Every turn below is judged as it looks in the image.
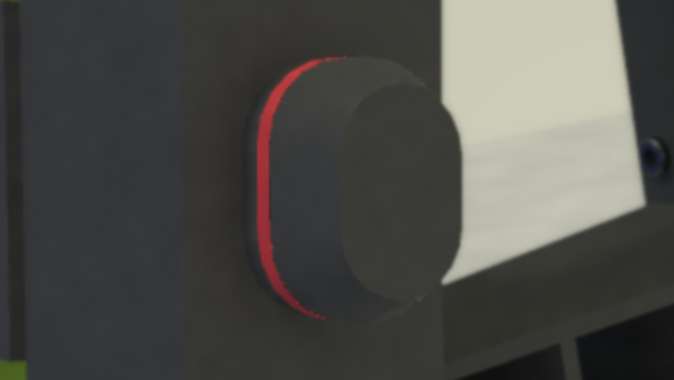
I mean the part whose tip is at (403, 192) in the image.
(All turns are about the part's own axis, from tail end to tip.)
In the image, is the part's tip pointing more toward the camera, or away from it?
toward
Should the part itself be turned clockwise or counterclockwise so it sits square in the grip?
counterclockwise
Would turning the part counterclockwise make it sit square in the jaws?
yes
